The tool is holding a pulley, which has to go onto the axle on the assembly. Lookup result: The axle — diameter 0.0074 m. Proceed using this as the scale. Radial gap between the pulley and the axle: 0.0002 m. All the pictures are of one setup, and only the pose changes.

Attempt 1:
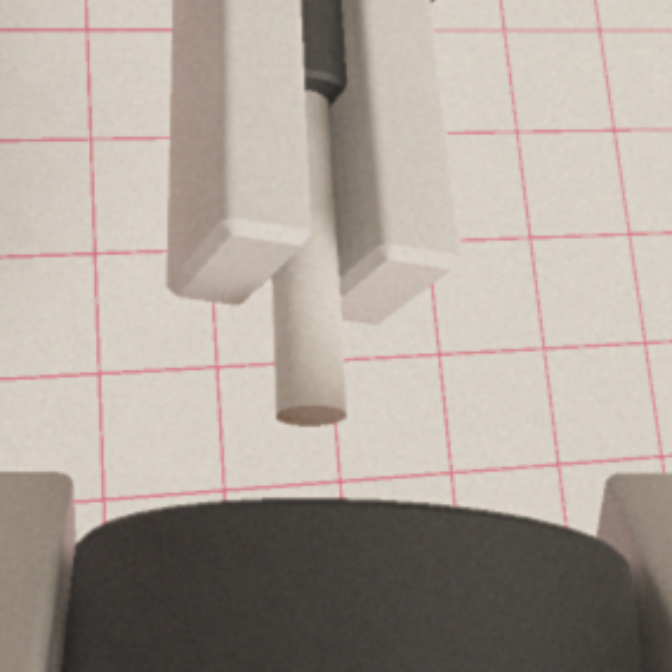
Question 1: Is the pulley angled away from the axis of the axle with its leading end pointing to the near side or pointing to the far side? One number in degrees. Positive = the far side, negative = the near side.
0.0

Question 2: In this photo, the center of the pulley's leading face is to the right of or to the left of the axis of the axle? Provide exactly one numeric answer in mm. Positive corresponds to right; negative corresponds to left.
3
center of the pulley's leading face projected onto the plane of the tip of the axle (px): (338, 428)
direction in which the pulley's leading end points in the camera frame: [0.05, -0.85, 0.52]

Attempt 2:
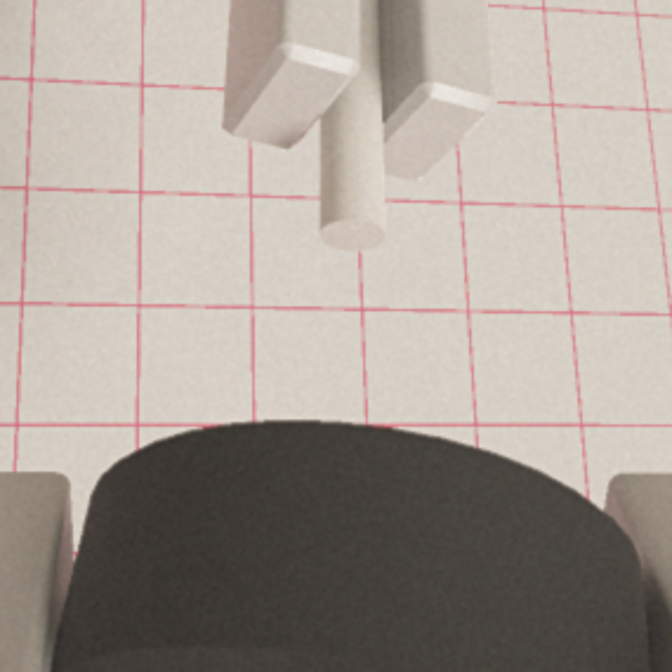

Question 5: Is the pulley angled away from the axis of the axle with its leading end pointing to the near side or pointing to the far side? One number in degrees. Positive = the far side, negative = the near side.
8.1
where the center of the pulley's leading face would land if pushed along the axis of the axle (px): (352, 260)
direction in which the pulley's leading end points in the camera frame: [0.16, -0.74, 0.66]

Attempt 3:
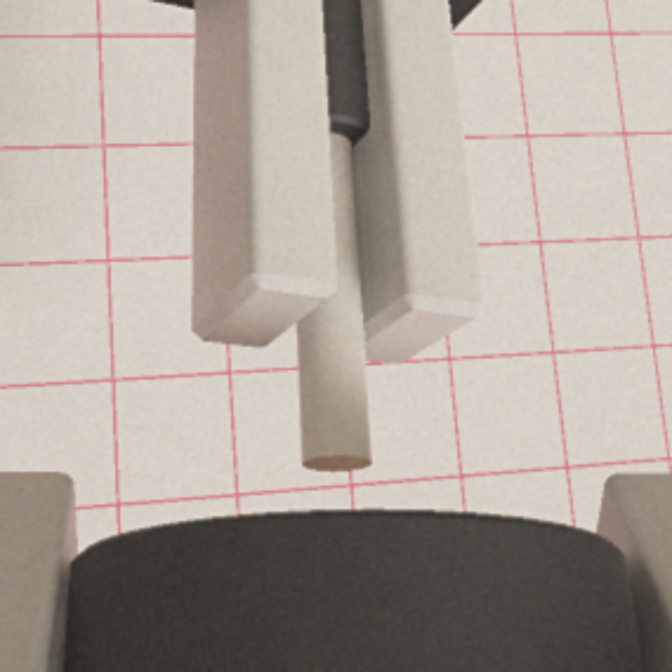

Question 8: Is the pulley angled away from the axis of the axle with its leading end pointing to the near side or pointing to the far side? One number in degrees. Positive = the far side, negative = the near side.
0.0

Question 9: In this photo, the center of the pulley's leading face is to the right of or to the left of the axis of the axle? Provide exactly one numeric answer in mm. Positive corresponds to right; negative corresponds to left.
0
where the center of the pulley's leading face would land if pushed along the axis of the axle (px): (336, 464)
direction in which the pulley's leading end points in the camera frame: [0.00, -0.87, 0.50]

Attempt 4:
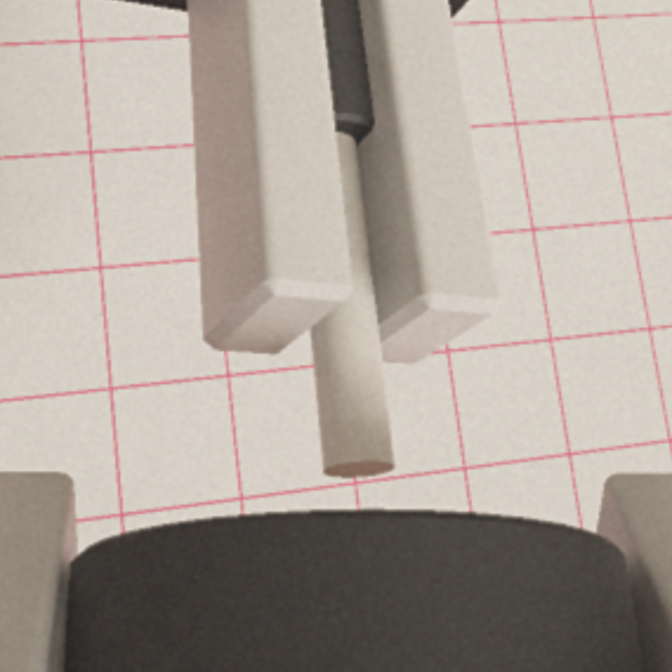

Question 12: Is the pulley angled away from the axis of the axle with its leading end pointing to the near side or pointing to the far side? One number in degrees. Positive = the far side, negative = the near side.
0.4

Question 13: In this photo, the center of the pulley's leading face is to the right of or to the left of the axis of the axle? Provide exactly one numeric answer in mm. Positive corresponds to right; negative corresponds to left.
-3
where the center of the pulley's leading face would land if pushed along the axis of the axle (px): (333, 475)
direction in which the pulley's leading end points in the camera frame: [0.00, -0.87, 0.50]

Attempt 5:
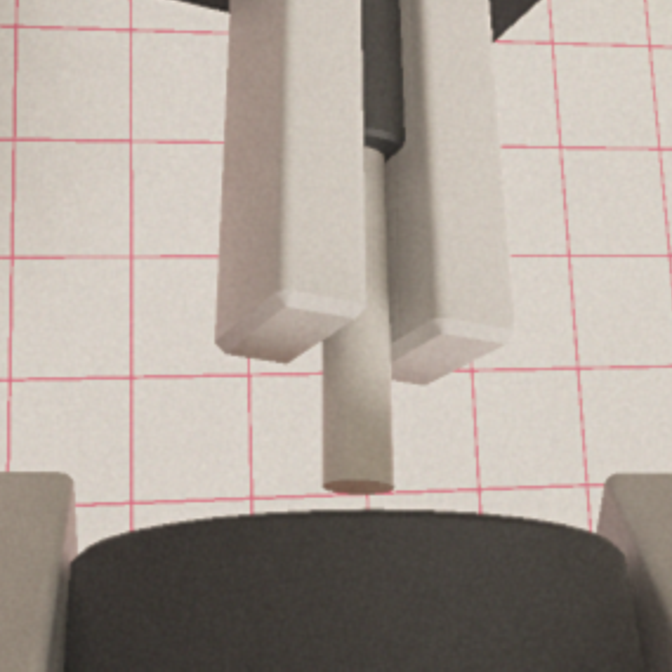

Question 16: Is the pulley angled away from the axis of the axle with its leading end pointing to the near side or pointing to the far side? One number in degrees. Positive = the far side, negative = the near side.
0.3

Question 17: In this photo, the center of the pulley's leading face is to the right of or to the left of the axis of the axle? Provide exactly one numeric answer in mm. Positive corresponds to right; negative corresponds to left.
-2
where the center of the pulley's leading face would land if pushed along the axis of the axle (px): (341, 489)
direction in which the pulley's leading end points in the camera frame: [0.00, -0.87, 0.50]

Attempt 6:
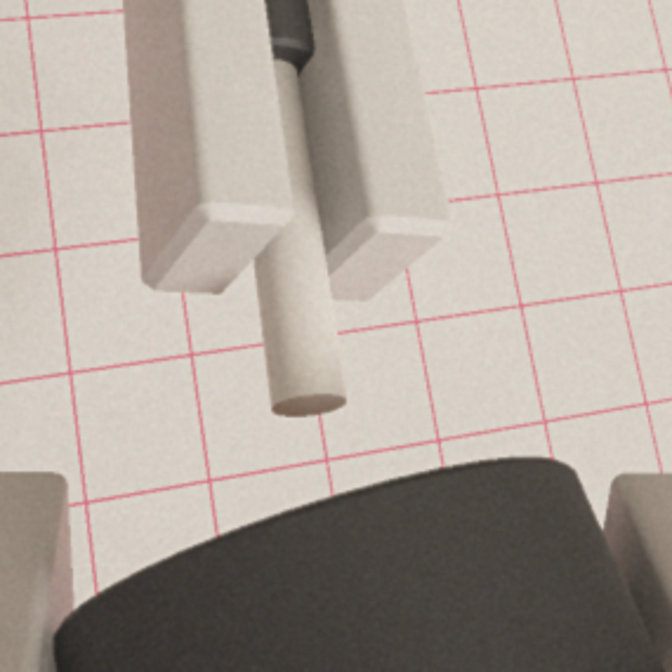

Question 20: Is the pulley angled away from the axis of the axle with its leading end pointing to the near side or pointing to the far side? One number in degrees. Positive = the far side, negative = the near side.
0.1

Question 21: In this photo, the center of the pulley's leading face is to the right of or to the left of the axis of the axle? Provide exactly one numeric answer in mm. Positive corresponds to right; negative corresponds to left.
-1
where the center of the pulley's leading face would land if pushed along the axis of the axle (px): (300, 440)
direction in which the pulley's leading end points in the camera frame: [-0.28, -0.82, 0.51]
